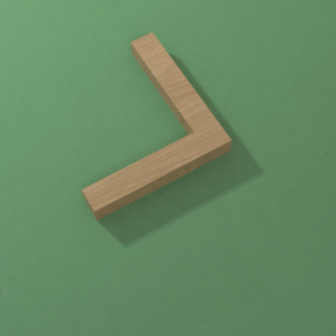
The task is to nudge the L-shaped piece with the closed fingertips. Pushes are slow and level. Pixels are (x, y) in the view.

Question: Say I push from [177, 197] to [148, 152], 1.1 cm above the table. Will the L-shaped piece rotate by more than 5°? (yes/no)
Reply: yes
